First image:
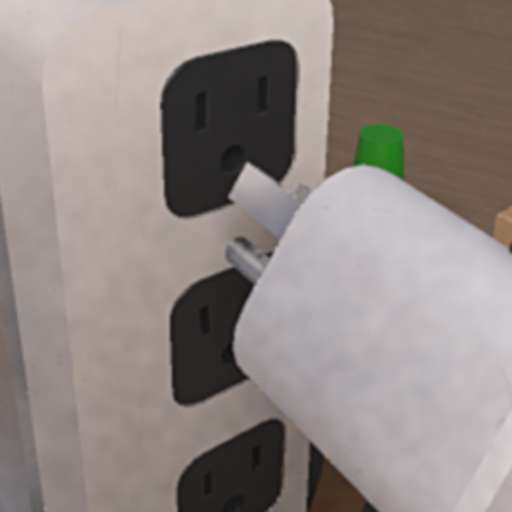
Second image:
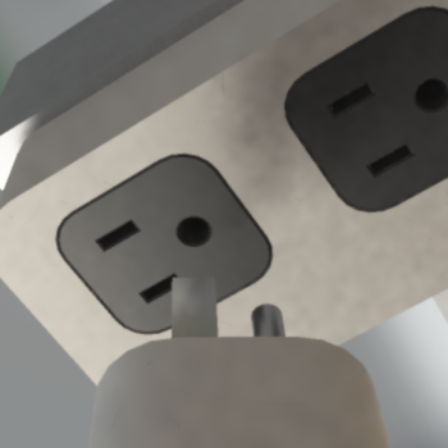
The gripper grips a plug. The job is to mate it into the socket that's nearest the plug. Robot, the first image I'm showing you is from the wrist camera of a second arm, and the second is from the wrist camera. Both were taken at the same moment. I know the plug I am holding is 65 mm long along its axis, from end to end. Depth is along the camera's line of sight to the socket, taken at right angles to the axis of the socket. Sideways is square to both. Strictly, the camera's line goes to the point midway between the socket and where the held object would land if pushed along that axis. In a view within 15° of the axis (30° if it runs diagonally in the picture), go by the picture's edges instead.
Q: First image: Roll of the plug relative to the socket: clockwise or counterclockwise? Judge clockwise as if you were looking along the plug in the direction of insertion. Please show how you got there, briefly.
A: Across its tip, its midline runs from (228, 260) to (275, 173)
Matched to the socket, that would run from (251, 258) to (252, 173)
So it's rolled about 34° clockwise
Answer: clockwise
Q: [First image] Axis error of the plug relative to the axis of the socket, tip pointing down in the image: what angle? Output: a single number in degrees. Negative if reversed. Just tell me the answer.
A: -1
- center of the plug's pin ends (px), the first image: (252, 217)
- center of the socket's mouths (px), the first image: (233, 130)
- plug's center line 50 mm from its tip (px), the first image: (468, 392)
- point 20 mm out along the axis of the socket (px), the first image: (302, 177)
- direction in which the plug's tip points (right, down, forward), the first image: [-0.62, -0.41, 0.67]
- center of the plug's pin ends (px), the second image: (227, 314)
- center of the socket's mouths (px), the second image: (164, 248)
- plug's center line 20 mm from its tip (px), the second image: (234, 413)
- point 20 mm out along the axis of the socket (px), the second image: (160, 325)
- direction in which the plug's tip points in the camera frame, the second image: [-0.01, -0.39, 0.92]
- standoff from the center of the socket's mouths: 15.6 mm
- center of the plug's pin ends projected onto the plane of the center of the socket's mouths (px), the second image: (224, 255)
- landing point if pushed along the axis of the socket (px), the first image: (201, 177)
